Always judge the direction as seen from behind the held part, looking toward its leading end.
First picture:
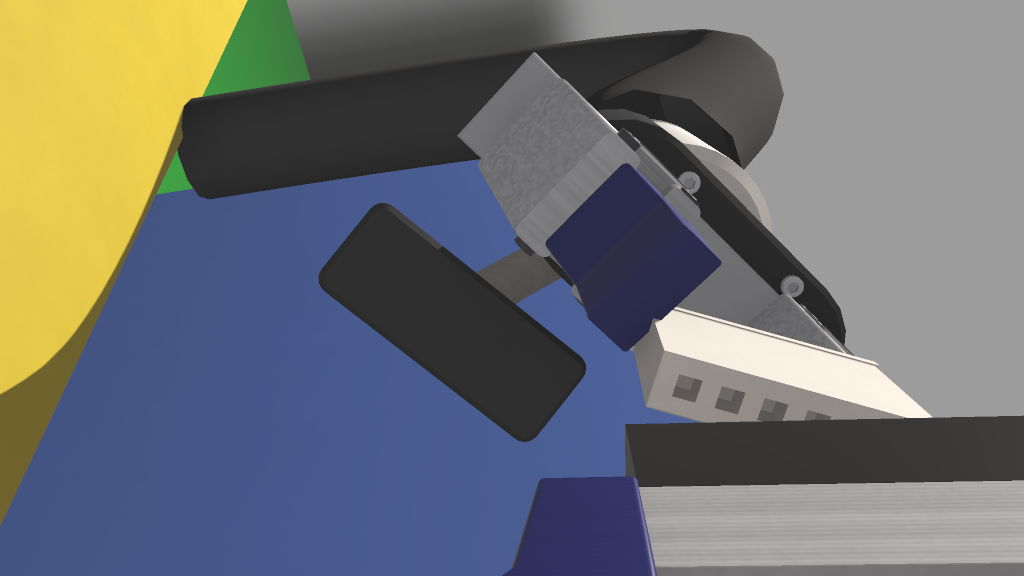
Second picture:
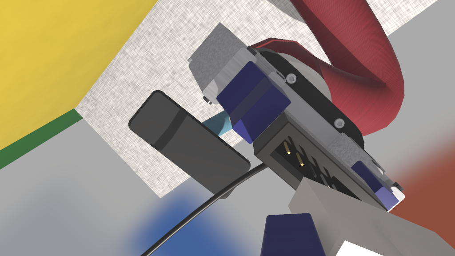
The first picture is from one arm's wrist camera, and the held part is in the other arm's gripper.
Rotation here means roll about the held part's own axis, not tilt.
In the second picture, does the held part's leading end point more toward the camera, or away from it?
Away
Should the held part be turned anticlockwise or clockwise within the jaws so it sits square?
Anticlockwise
